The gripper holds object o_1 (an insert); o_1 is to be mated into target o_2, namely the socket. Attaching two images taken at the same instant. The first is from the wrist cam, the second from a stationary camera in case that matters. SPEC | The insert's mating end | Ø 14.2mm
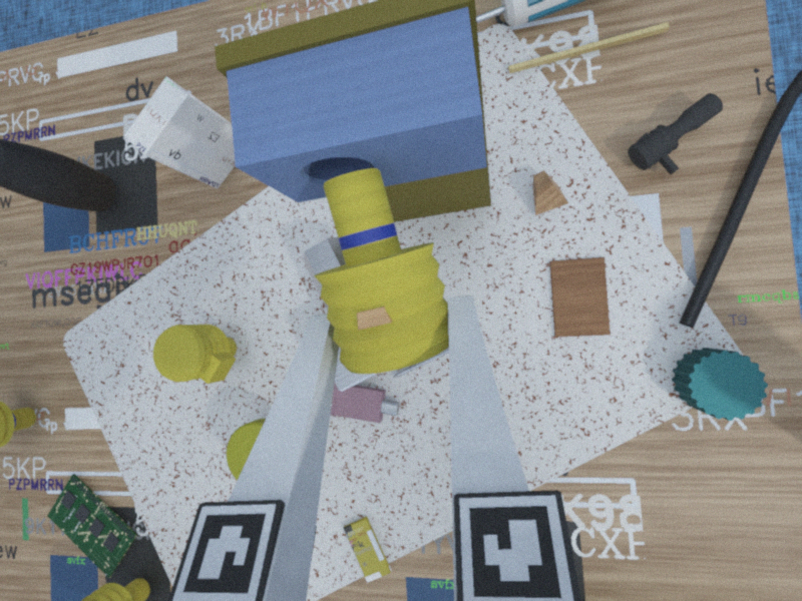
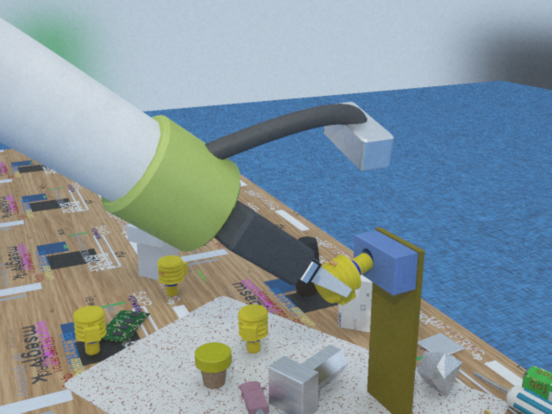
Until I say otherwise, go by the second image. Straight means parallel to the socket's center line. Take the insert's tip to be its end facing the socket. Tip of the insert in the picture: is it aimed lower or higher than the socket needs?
higher
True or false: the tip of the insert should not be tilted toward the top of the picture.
True
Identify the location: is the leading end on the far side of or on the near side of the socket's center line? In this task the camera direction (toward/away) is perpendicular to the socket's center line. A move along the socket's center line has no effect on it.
Near side
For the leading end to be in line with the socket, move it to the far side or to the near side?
Far side
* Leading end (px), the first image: [351, 176]
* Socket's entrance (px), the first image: [337, 171]
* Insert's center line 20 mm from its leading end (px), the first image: [373, 257]
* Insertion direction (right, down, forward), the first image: [-0.11, -0.99, 0.07]
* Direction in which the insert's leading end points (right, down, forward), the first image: [-0.26, -0.95, -0.15]
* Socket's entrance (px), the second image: [366, 258]
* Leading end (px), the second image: [367, 260]
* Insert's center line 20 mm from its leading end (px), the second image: [348, 271]
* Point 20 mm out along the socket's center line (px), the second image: [346, 263]
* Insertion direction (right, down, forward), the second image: [0.88, -0.16, 0.45]
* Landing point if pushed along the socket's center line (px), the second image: [369, 260]
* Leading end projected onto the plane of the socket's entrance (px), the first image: [350, 168]
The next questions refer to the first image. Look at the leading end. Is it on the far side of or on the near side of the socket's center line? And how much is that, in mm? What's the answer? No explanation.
Near side, 1.3 mm
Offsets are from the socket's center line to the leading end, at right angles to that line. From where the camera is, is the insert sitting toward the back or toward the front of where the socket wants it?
front
